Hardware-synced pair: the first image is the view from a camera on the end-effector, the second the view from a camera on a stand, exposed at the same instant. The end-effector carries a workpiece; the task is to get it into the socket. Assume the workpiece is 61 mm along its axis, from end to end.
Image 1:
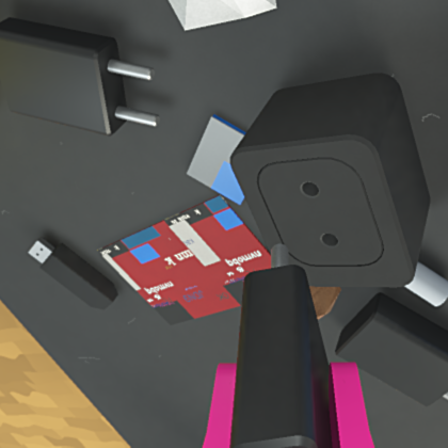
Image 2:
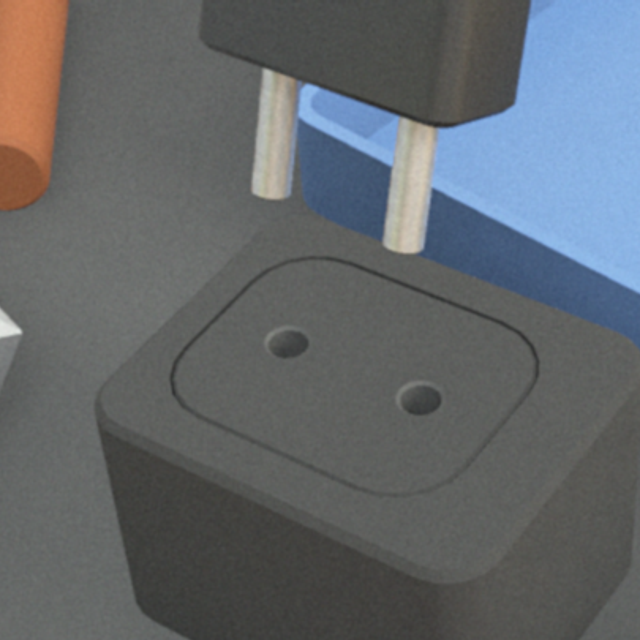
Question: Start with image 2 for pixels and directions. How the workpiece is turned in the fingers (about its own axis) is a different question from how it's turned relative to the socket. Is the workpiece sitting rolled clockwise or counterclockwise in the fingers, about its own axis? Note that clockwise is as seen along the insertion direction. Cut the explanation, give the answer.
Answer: counterclockwise

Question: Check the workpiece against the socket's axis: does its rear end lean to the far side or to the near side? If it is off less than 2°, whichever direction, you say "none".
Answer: far side

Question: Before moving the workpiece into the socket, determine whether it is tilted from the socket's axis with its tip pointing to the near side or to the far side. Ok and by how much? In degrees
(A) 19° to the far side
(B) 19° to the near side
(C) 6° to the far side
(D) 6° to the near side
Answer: B

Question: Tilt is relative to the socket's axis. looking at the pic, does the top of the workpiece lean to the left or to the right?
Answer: right

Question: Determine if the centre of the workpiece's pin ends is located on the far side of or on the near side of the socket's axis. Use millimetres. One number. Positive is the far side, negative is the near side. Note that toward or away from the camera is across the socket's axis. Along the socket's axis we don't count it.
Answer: -2.0

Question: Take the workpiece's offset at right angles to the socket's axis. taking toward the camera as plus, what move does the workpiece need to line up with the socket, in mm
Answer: -2.0 mm

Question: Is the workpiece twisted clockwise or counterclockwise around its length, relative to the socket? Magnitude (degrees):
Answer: clockwise, 7°

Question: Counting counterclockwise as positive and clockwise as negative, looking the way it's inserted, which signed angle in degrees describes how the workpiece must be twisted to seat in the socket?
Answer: 7°
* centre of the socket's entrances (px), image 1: (320, 216)
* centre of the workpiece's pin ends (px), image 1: (287, 278)
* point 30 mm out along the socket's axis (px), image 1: (286, 293)
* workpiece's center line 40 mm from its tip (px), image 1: (289, 408)
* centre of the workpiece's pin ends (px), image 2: (334, 222)
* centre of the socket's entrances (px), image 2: (353, 369)
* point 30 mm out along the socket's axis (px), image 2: (337, 169)
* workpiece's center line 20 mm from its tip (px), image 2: (355, 43)
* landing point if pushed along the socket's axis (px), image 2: (348, 381)
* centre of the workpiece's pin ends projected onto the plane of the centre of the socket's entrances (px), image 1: (314, 218)
